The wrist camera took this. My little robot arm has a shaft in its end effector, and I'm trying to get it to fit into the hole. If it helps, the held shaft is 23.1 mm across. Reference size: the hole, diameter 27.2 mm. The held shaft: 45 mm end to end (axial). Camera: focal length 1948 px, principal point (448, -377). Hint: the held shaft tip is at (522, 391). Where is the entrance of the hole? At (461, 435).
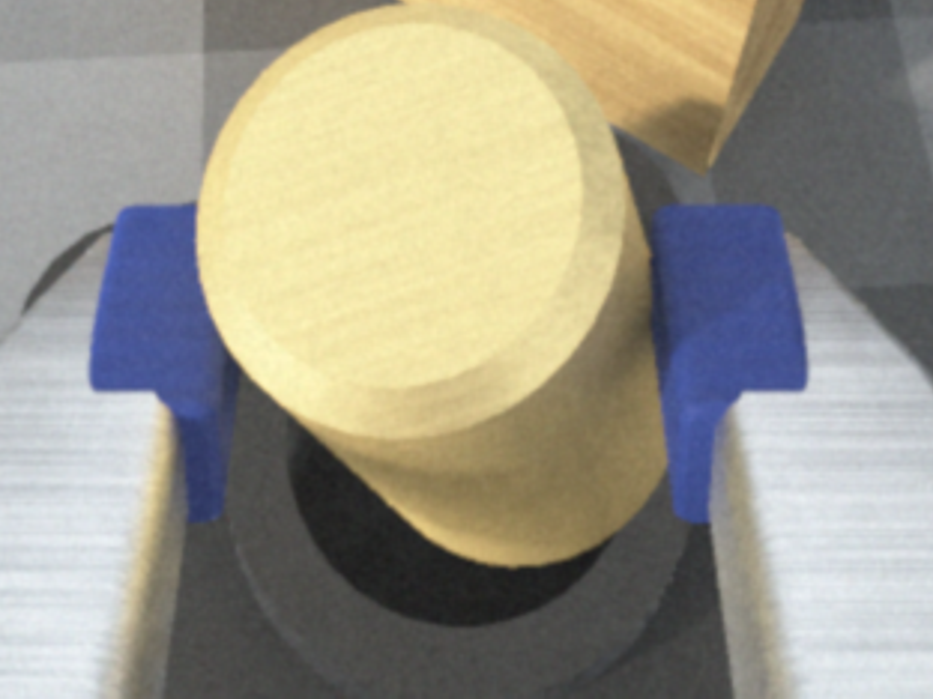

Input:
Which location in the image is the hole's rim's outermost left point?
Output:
(289, 409)
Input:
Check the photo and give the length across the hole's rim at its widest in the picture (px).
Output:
363
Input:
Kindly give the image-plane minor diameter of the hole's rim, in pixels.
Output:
348
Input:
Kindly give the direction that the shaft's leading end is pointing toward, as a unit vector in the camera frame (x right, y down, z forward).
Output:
[0.17, 0.55, 0.82]
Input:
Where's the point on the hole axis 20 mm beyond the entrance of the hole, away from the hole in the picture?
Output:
(469, 343)
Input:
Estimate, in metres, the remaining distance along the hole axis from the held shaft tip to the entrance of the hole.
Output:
0.0148 m
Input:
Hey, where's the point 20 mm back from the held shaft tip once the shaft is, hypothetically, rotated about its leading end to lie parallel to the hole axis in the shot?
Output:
(539, 284)
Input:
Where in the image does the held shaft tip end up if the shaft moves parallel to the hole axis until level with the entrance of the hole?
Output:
(512, 456)
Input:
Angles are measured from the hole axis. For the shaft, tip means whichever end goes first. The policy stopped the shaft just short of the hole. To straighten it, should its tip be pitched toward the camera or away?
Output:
Its tip should be pitched toward the camera.
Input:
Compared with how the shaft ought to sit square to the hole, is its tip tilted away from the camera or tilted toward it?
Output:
Away from the camera
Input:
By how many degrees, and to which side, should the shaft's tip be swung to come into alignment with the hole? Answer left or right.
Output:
10 degrees, left
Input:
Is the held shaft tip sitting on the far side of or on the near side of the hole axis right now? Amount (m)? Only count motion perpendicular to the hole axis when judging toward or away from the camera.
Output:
0.0010 m to the near side
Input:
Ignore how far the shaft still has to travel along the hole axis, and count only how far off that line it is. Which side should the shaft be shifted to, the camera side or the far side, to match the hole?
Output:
The far side, 1.0 mm.
